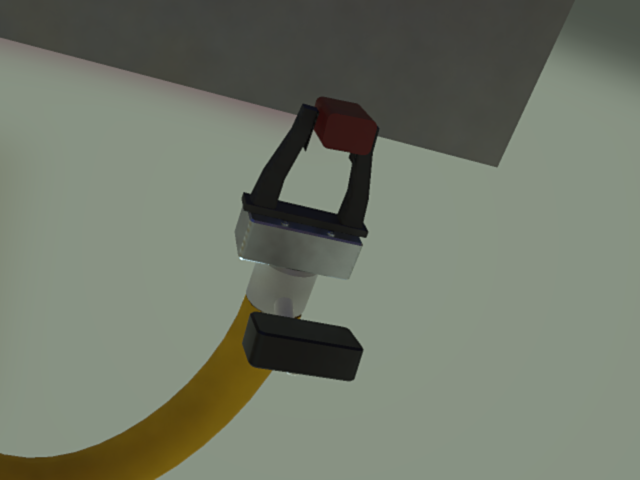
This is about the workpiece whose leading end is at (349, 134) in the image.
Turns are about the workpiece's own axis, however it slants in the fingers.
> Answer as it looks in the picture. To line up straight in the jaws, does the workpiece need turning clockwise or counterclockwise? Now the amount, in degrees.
clockwise, 5°
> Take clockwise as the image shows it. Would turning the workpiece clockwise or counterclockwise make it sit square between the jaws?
clockwise
